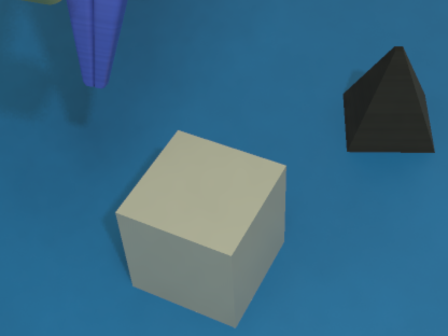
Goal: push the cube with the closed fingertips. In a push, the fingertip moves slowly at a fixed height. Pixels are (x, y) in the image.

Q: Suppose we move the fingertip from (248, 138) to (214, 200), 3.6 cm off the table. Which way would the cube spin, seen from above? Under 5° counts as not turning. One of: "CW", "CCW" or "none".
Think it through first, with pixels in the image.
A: In the image, it goes mostly down.
The center of mass is at (206, 228). Projected to the push's height, it's at (205, 216).
The push's line passes through the center of mass.
Pushing down, through the center of mass, slides it with almost no turn.
Answer: none
